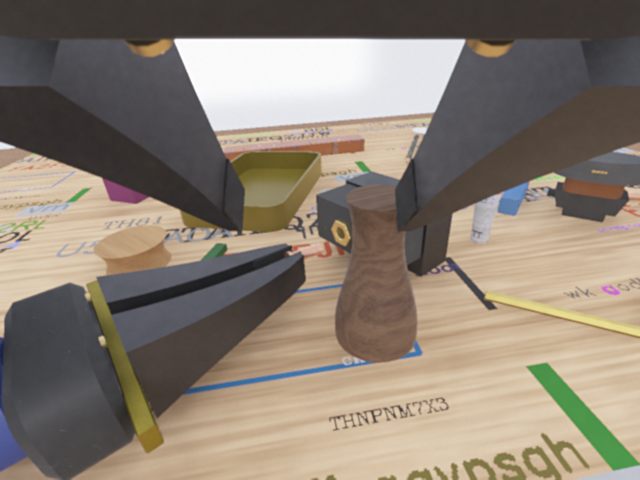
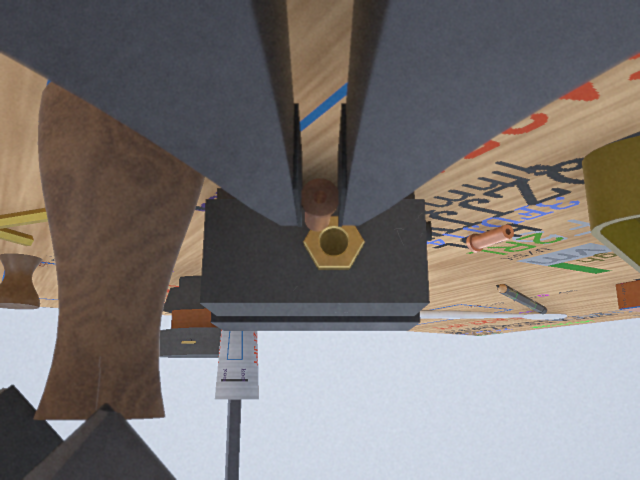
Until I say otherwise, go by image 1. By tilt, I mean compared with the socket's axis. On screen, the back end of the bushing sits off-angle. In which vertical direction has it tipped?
Up
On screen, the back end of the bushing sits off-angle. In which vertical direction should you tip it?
Down
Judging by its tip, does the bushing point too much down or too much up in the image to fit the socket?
down
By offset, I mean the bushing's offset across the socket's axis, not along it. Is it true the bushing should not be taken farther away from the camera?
No
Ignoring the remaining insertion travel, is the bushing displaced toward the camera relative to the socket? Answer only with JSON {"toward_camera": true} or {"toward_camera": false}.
{"toward_camera": true}
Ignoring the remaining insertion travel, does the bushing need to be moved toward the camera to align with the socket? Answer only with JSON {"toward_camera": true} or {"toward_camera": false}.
{"toward_camera": false}
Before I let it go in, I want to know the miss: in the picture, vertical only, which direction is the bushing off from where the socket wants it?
Down
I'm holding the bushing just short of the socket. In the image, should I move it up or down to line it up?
up
